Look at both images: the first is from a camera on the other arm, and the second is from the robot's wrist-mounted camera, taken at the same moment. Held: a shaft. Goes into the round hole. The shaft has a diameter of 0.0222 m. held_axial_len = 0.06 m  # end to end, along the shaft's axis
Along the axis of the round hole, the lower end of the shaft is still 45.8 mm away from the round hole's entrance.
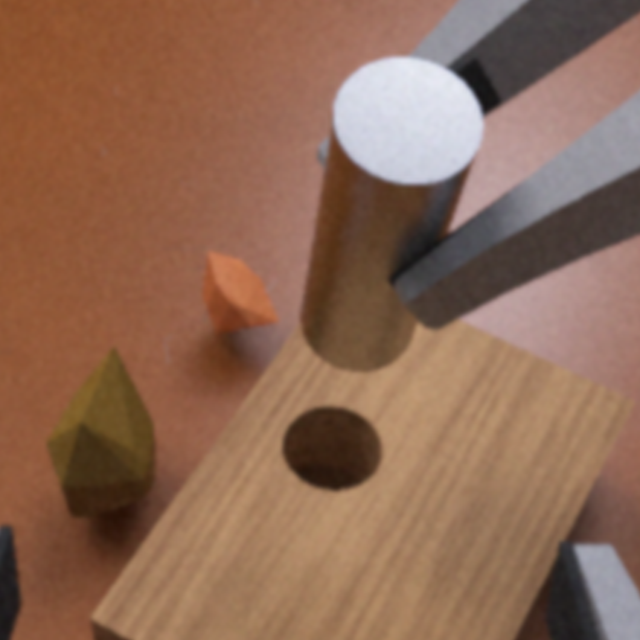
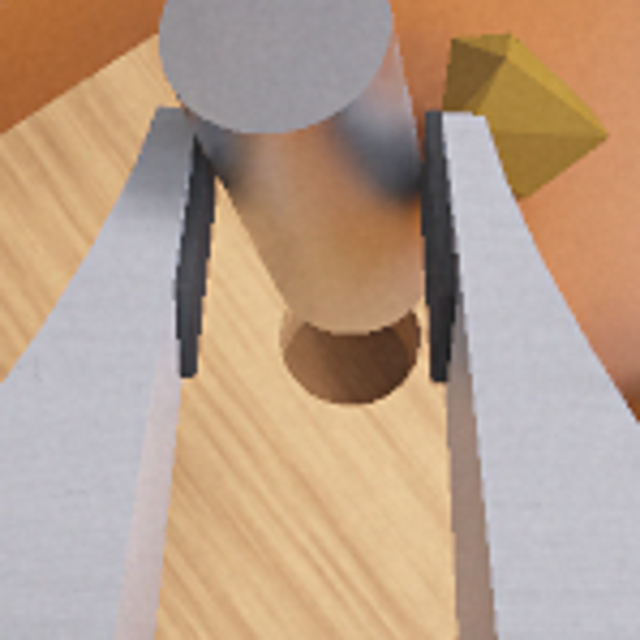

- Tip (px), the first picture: [357, 320]
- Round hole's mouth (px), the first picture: [332, 447]
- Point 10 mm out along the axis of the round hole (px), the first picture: [336, 422]
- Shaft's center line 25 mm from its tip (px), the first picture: [375, 249]
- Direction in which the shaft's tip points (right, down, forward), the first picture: [-0.08, 0.32, 0.94]
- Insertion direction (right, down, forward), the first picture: [-0.07, 0.48, 0.88]
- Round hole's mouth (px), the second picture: [350, 336]
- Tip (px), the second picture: [353, 252]
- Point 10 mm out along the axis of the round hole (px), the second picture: [352, 321]
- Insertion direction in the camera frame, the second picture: [-0.01, 0.37, 0.93]
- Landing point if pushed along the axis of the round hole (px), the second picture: [344, 336]
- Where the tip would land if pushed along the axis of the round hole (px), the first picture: [334, 451]
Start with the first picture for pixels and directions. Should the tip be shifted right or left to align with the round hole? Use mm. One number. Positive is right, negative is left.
-0.5
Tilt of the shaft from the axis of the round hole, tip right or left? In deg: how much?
2.1° left
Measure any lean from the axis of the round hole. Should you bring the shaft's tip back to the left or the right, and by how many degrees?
The right, 2.1°
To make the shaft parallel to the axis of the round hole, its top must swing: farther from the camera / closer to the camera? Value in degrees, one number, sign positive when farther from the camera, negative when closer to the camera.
9.4
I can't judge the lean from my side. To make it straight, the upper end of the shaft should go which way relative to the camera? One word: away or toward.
away
